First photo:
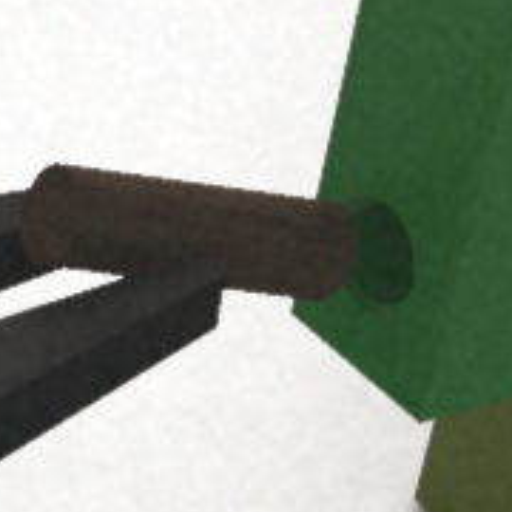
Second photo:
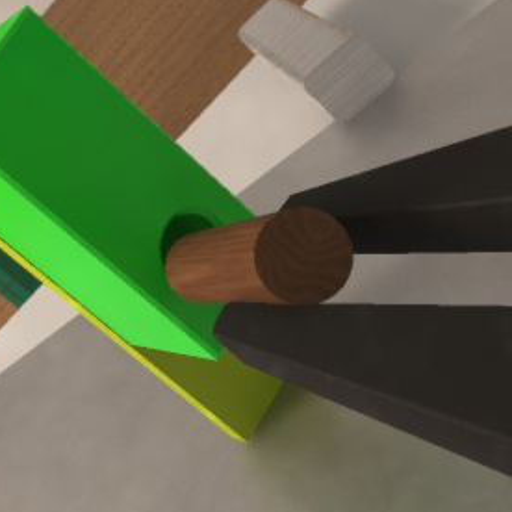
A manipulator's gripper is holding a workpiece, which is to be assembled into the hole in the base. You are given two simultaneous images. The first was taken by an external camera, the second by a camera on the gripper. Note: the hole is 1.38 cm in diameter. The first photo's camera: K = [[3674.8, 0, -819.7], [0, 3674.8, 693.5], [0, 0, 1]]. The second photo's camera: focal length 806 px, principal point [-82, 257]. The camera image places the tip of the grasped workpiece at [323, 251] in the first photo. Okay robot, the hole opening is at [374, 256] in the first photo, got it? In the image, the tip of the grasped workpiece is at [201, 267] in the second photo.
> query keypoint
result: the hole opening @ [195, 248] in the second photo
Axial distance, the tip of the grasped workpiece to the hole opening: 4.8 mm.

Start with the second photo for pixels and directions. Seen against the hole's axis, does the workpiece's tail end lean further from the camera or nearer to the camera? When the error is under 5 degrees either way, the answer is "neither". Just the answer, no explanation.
nearer

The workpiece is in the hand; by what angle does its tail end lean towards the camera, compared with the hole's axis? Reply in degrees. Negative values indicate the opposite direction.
18.3

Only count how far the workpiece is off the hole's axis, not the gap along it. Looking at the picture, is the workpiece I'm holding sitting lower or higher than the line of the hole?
lower

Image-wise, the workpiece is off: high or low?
Low

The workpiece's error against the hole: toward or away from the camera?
Toward

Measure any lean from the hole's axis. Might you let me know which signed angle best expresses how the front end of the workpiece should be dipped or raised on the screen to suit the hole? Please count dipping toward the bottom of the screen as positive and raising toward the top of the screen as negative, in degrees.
-2.8°

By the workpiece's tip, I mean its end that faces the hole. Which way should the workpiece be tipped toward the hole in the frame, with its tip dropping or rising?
rising

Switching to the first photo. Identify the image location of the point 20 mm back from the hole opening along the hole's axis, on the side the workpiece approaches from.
[246, 289]

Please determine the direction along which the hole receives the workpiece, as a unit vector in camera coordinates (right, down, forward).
[0.92, -0.25, 0.29]

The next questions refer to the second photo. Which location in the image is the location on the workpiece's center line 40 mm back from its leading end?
[296, 256]

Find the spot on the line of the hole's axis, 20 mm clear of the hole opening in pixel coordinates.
[268, 246]

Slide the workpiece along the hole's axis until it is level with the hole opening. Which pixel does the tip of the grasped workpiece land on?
[185, 267]

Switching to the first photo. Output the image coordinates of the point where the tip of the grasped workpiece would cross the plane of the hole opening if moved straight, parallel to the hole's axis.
[353, 243]
